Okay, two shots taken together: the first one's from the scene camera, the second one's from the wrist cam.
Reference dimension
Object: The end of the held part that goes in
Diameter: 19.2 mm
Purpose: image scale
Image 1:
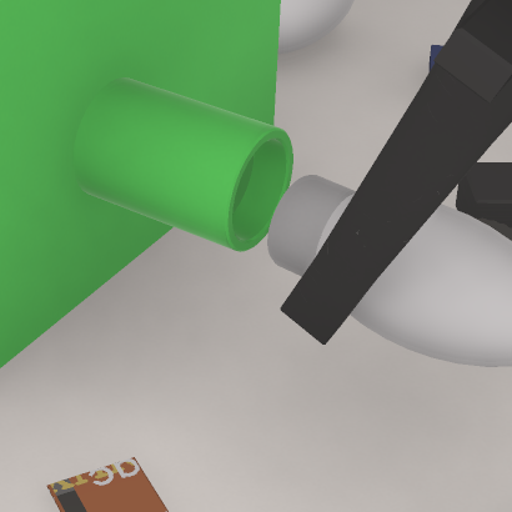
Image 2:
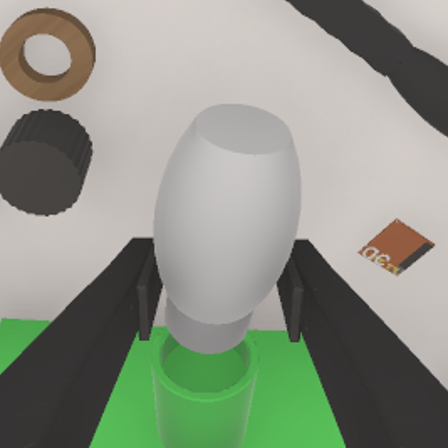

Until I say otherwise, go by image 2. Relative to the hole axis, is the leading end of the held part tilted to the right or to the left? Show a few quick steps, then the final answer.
Leading end at x=206, y=321
50 mm back along its center line: x=242, y=132
If it were straight, that would be at x=216, y=131
The difference has a component of 26.6 px to the right
At about 6.04 px/mm, that's 26.6 / 6.04 = 4.4 mm
Its rear end leans asin(4.4 / 50) = 5° that way, so its leading end points to the left
Final answer: Left

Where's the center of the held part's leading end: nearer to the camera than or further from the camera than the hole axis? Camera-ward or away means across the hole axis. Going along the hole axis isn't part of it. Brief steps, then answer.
Image 2: leading end at x=206, y=321, hole at x=205, y=353
Image 1: leading end at x=294, y=219, hole at x=261, y=190
Let g be the gap along the axis, d the offset away from image 2's camera, and s the offset to the right in image 2
s ≈ 0.0 mm
In image 2 it looks 7.5 mm out along the axis: 0.57 g + 0.82 d = 7.5
In image 1 it looks 8.0 mm out along the axis: 0.91 g + 0.24 d - 0.34 s = 8.0
Solving: g = 7.8 mm, d = 3.7 mm
Final answer: Further

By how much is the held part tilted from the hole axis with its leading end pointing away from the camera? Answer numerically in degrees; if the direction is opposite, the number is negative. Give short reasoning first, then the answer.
If it were straight, the held part would be seen about 38° from end-on
It's seen about 39° from end-on
Its rear end leans 39 - 38 = 1° further from the camera, so its leading end points nearer to the camera
Final answer: -1
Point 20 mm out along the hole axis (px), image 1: x=352, y=223
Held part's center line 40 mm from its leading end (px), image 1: x=477, y=299
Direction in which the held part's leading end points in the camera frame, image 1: [-0.79, -0.33, 0.52]
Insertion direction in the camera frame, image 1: [-0.84, -0.29, 0.46]
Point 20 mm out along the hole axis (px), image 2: x=207, y=298
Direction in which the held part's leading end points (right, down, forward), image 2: [-0.14, 0.68, 0.72]
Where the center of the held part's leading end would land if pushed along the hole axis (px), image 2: x=205, y=341
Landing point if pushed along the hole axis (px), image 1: x=260, y=206

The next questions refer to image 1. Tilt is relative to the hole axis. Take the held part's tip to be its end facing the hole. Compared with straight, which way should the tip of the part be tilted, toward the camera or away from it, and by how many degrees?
Toward the camera, 4°

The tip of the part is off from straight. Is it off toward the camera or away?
away
